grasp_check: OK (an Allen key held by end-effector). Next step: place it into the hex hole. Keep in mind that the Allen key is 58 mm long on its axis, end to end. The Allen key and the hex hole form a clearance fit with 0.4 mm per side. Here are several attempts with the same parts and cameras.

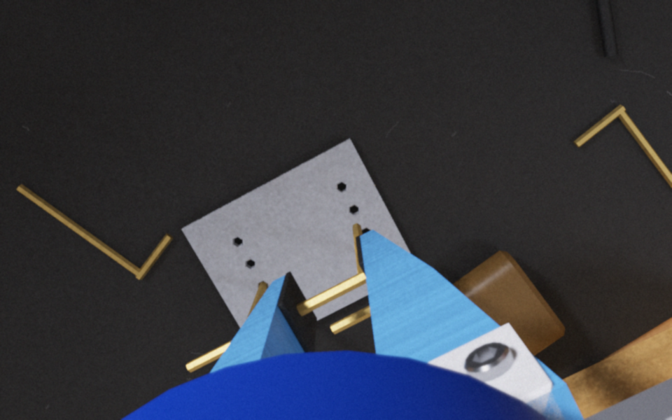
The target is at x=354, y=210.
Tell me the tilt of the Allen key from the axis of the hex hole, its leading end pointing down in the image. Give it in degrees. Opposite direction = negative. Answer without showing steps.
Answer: 0
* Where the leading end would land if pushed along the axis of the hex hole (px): x=354, y=210
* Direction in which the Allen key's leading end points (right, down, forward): [0.00, -0.19, 0.98]

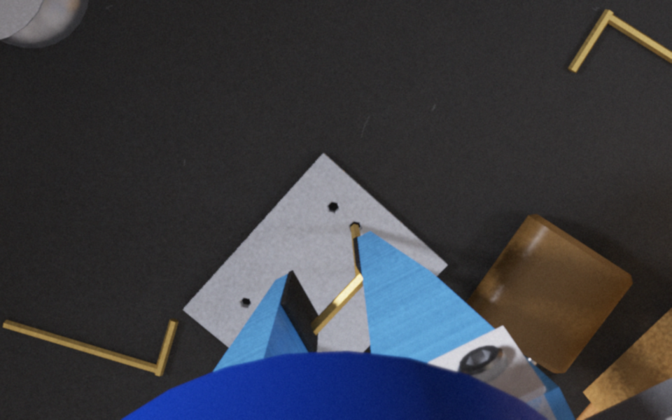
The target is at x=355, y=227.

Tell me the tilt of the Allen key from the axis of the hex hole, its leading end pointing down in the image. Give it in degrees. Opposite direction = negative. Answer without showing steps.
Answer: 0
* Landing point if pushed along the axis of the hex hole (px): x=354, y=227
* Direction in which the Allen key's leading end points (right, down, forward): [0.00, -0.19, 0.98]

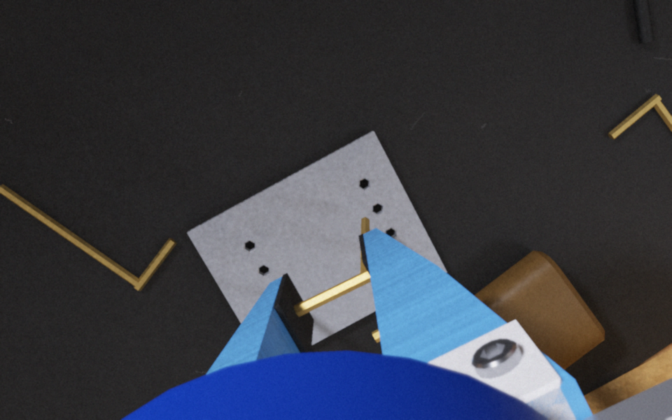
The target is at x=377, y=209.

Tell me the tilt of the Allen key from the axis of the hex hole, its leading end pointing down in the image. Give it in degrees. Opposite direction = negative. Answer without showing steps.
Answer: -4
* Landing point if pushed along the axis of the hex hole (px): x=362, y=216
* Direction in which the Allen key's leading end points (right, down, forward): [0.04, -0.23, 0.97]

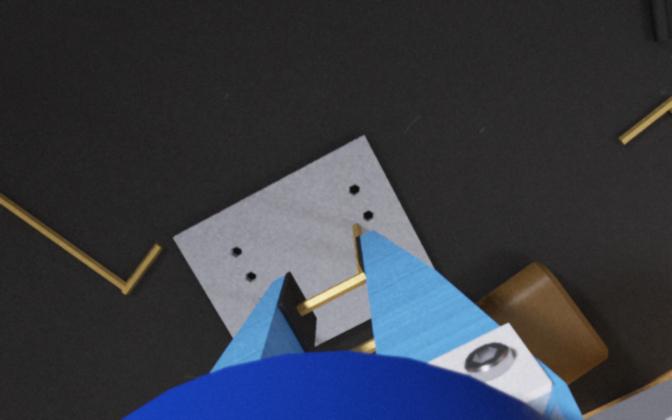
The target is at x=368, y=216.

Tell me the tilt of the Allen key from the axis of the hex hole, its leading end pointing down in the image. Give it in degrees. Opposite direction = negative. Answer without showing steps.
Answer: 0
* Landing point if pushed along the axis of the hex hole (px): x=356, y=226
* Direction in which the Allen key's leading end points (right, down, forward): [0.00, -0.19, 0.98]

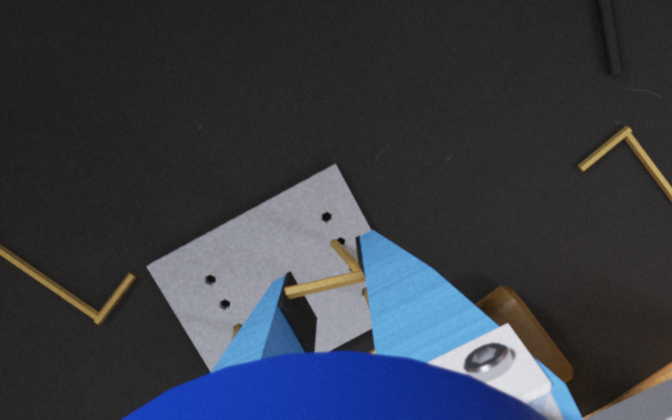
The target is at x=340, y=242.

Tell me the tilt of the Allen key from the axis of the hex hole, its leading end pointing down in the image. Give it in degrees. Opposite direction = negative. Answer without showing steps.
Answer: 4
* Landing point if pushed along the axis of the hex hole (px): x=333, y=240
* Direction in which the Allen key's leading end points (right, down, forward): [-0.13, -0.09, 0.99]
